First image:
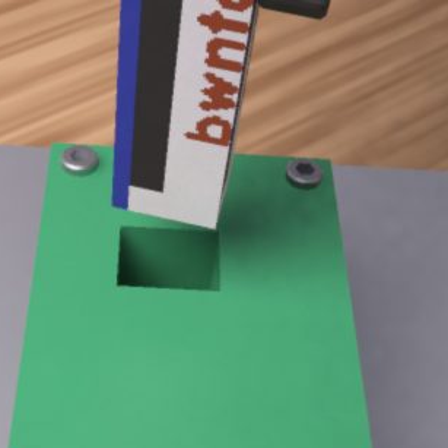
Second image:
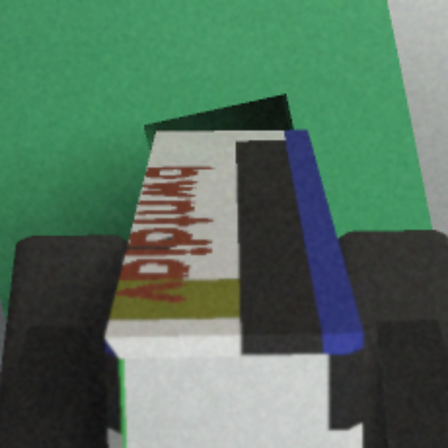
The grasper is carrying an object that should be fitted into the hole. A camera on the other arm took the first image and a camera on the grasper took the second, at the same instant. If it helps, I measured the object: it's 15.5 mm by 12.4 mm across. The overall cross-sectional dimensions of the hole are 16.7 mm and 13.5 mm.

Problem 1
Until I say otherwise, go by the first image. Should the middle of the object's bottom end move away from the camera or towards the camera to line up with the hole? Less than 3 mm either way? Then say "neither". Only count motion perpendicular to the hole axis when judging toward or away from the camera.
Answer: neither

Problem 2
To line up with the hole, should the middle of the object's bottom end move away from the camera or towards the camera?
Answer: away

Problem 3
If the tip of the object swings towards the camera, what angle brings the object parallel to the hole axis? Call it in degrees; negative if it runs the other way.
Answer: 0

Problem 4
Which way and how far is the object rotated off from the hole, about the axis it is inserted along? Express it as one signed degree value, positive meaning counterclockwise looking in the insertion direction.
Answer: -12°

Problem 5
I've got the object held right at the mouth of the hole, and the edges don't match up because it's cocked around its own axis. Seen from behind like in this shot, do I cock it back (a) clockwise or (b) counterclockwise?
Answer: b

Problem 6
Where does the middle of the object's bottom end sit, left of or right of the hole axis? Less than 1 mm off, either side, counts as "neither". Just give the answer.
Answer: neither
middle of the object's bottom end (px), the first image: [171, 194]
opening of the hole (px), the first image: [169, 257]
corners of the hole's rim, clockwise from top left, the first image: [120, 225], [218, 231], [220, 291], [116, 285]
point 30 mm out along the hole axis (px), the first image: [183, 107]
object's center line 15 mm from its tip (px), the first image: [180, 112]
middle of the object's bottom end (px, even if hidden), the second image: [232, 186]
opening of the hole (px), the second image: [227, 165]
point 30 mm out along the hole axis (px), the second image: [232, 240]
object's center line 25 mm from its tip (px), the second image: [233, 262]
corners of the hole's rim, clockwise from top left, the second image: [143, 125], [286, 93], [310, 205], [170, 236]
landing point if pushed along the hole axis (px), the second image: [230, 154]
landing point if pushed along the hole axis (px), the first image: [165, 262]
